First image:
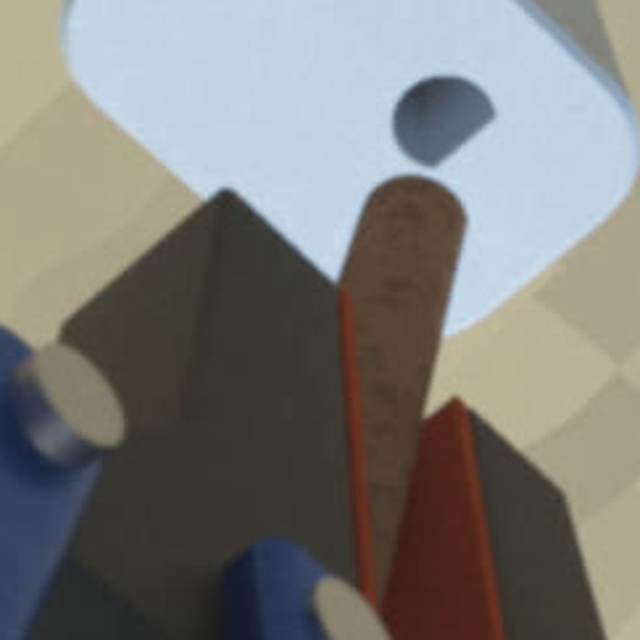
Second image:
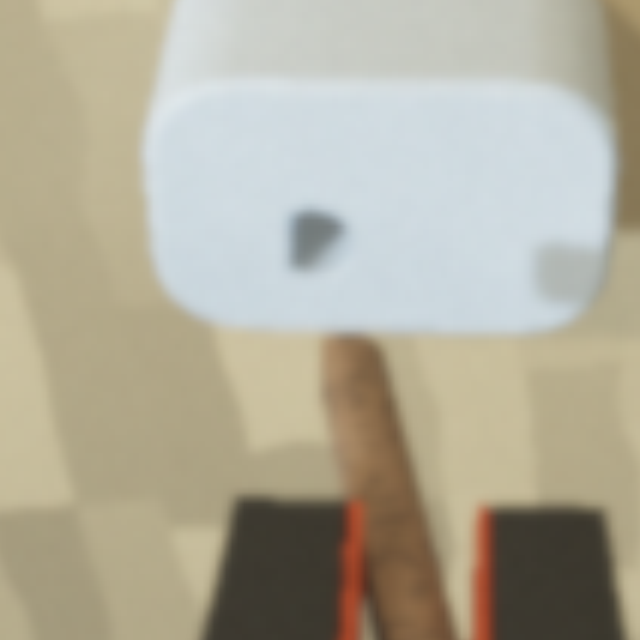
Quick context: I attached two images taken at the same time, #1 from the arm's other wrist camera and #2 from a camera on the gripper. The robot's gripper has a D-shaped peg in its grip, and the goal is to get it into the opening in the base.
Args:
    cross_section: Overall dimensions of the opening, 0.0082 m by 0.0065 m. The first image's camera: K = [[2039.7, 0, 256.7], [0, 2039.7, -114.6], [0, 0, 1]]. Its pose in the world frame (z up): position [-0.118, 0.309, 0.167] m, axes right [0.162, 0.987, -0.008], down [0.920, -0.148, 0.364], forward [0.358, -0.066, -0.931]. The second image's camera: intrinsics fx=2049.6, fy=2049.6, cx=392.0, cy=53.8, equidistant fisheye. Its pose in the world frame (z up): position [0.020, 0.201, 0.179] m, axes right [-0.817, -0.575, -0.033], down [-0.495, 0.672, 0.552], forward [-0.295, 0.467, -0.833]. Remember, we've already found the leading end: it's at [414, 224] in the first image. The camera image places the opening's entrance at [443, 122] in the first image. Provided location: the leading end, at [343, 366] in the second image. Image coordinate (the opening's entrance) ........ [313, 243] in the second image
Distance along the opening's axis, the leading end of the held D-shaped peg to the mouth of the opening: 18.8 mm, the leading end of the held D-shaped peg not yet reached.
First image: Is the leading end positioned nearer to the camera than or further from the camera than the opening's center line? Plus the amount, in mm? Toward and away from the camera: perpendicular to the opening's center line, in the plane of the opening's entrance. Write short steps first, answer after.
The first image: leading end at [414, 224], opening at [443, 122]
The second image: leading end at [343, 366], opening at [313, 243]
Let g be the gap along the axis, d the offset away from the first image's camera, and s the offset to the right in the first image
s ≈ -3.2 mm
In the first image it looks 6.7 mm out along the axis: 0.47 g + 0.88 d + 0.02 s = 6.7
In the second image it looks 10.6 mm out along the axis: 0.63 g - 0.38 d + 0.68 s = 10.6
Solving: g = 18.8 mm, d = -2.4 mm
=> 2.4 mm nearer

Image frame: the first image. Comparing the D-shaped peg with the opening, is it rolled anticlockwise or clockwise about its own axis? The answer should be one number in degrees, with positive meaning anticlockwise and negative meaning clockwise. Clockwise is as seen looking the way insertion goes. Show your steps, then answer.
Across its leading end, its midline runs from [385, 193] to [442, 255]
Matched to the opening, that would run from [384, 193] to [443, 255]
So it's rolled about 1° clockwise
=> -1

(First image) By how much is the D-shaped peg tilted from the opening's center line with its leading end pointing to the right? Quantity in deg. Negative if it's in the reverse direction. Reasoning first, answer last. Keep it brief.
Leading end at [414, 224]
20 mm back along its center line: [373, 368]
If it were straight, that would be at [435, 396]
The difference has a component of 57.7 px to the left
At about 16.58 px/mm, that's 57.7 / 16.58 = 3.5 mm
Its back end leans asin(3.5 / 20) = 10° that way, so its leading end points to the right
=> 10

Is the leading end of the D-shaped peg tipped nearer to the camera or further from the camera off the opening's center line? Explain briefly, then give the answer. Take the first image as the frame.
Leading end at [414, 224]
20 mm back along its center line: [373, 368]
If it were straight, that would be at [435, 396]
The difference has a component of 31.1 px nearer to the camera
At about 13.98 px/mm, that's 31.1 / 13.98 = 2.2 mm
Its back end leans asin(2.2 / 20) = 6° that way, so its leading end points further from the camera
=> Further
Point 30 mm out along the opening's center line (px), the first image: [479, 340]
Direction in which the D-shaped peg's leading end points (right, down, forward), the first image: [0.20, -0.28, 0.94]
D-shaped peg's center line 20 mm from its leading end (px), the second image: [378, 512]
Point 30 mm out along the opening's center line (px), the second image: [291, 461]
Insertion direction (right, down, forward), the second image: [0.03, -0.55, 0.83]
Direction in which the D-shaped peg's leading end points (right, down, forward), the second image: [-0.16, -0.48, 0.86]
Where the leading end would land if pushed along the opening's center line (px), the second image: [353, 235]
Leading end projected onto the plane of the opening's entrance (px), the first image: [398, 99]

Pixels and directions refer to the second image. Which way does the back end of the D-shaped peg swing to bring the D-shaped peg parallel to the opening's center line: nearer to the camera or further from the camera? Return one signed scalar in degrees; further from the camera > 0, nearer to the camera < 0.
5

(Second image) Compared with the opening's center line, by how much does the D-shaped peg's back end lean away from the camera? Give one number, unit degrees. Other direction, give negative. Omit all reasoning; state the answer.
-5
